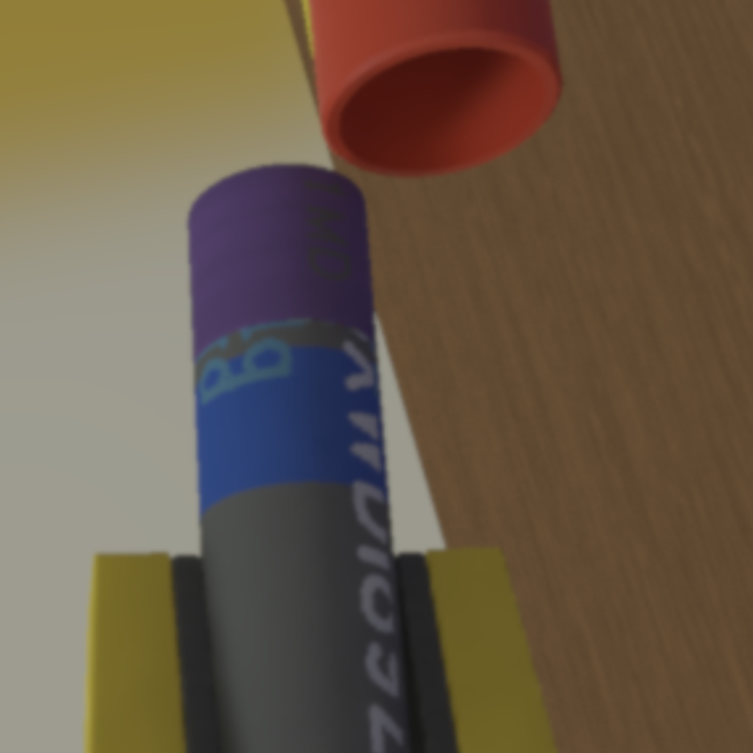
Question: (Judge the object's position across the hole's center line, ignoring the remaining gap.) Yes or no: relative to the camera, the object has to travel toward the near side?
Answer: Yes

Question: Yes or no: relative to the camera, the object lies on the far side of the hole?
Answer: Yes

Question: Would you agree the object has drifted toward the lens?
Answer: No

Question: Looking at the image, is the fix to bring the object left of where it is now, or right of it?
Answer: The fix is to bring it right.
